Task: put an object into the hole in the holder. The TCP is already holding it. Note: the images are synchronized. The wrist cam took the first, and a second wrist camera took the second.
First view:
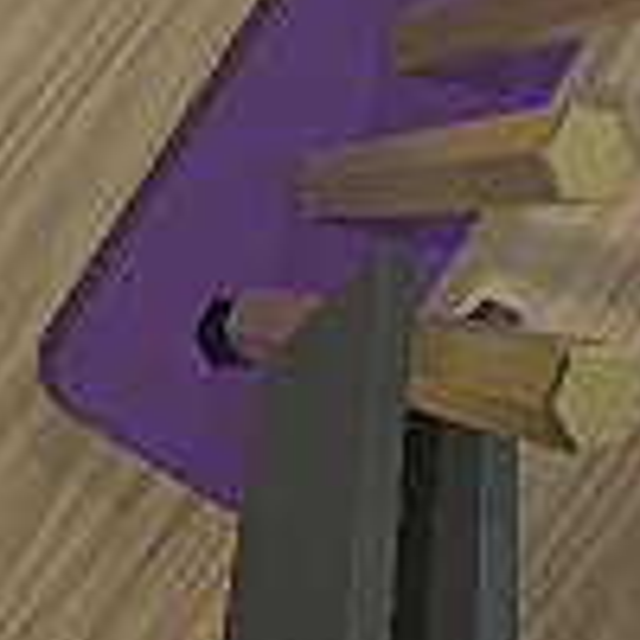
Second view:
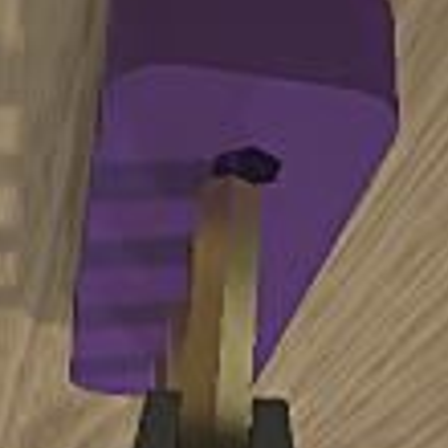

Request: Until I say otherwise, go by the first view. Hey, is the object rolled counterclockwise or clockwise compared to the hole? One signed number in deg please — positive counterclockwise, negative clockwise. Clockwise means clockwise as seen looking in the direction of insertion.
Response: 8
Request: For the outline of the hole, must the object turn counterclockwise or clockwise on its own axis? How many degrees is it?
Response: Clockwise, 8 degrees
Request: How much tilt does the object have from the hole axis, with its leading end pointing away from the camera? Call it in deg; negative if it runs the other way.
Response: -3
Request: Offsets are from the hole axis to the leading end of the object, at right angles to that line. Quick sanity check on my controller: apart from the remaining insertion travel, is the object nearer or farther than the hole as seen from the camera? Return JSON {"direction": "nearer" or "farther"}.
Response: {"direction": "farther"}
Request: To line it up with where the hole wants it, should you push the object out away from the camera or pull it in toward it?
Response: Pull in
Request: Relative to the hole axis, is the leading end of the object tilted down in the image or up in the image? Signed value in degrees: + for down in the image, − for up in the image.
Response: -1
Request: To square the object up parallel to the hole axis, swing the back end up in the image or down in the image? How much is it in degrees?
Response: Up, 1 degree
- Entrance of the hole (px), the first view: (232, 334)
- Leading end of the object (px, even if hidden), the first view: (259, 323)
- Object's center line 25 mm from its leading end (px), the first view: (339, 341)
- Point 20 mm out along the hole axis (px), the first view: (283, 343)
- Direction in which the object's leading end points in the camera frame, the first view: [-0.41, -0.10, 0.91]
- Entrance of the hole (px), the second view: (246, 168)
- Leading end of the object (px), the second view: (231, 191)
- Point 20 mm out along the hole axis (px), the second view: (246, 321)
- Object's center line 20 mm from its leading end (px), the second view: (220, 343)
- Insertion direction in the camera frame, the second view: [-0.01, -0.95, 0.32]
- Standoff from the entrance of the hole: 1.9 mm
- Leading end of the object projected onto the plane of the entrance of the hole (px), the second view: (231, 177)
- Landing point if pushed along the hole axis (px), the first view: (254, 322)
